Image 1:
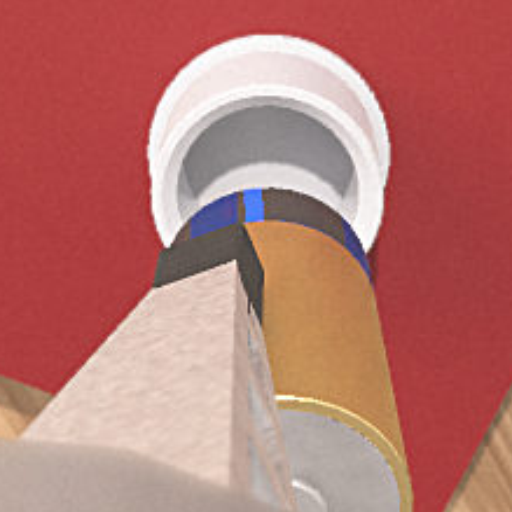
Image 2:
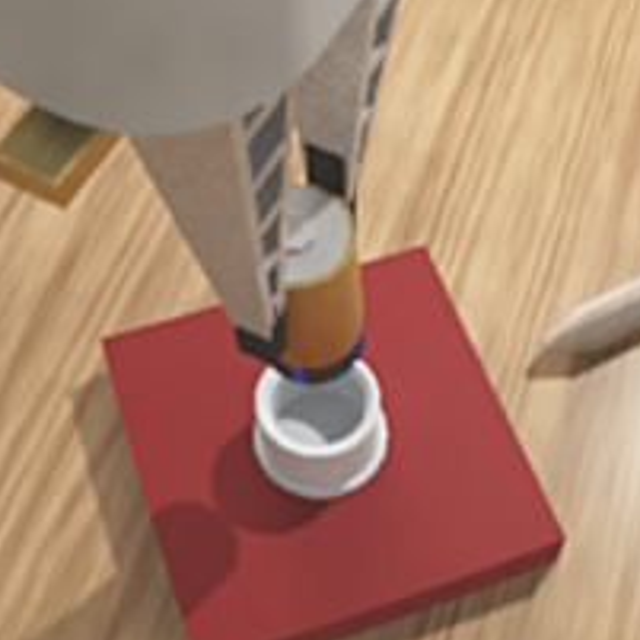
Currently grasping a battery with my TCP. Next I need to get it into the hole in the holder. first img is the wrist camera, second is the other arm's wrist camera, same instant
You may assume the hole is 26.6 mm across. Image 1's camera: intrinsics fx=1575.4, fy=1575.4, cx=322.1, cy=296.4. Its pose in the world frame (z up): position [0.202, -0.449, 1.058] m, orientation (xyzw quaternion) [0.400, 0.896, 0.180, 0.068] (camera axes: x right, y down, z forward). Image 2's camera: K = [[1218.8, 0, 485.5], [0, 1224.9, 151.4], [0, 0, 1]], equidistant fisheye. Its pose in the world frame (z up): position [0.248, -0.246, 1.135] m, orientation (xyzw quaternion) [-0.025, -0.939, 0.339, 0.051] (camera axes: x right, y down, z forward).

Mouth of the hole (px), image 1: (267, 198)
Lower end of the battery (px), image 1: (266, 281)
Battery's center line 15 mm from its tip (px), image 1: (269, 339)
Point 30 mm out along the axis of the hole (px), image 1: (265, 274)
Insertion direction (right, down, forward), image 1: [-0.02, -0.38, 0.93]
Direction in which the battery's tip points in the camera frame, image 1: [-0.06, -0.46, 0.89]
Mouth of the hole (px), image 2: (317, 400)
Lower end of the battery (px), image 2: (313, 337)
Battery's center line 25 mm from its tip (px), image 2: (304, 289)
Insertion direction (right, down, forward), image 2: [-0.08, 0.64, 0.76]
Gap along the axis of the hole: 32.7 mm
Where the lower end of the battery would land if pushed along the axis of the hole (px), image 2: (317, 400)
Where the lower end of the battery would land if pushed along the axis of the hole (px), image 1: (268, 198)

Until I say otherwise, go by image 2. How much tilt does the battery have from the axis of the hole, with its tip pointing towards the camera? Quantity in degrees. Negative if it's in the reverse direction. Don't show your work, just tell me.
-5

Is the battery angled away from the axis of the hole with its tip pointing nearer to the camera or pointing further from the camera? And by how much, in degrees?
5° further

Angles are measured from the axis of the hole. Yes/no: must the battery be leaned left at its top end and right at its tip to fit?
no

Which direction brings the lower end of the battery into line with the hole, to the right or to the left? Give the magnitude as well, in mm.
0.1 mm left
